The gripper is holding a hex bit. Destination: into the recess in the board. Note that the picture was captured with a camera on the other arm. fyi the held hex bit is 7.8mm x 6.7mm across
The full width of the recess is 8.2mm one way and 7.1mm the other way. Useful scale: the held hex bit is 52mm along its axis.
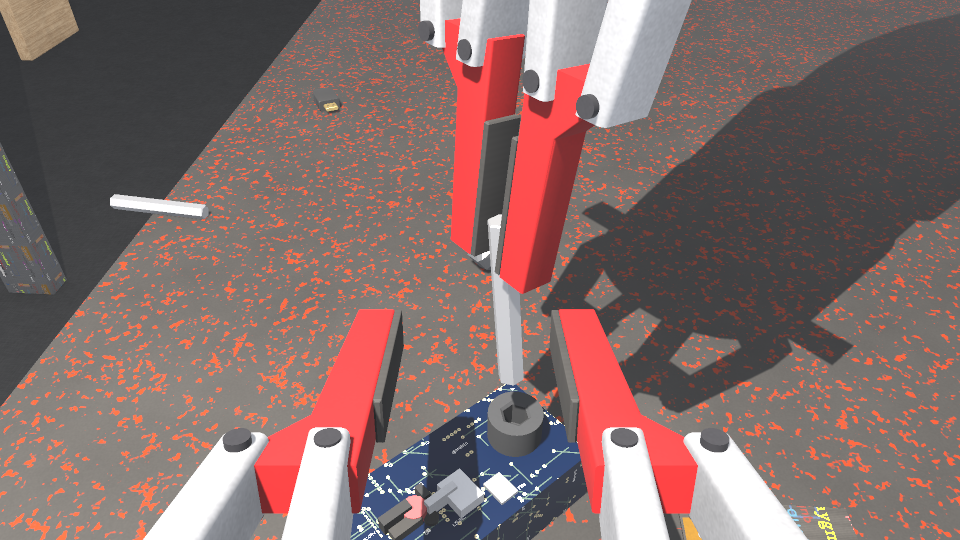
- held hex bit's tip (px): [511, 377]
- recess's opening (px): [515, 412]
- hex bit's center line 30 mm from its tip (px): [506, 293]
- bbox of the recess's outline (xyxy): [503, 403, 528, 423]
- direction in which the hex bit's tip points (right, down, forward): [0.07, 0.84, 0.53]
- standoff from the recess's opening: 15.2 mm
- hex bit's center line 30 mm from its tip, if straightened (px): [515, 300]
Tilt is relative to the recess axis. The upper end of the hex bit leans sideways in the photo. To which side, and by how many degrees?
Left, 5°
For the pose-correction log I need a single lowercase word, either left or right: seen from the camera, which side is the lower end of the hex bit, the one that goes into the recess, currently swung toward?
right
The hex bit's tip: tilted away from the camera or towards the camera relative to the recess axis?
towards
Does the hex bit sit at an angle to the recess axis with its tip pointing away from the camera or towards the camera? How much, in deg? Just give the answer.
towards, 6°
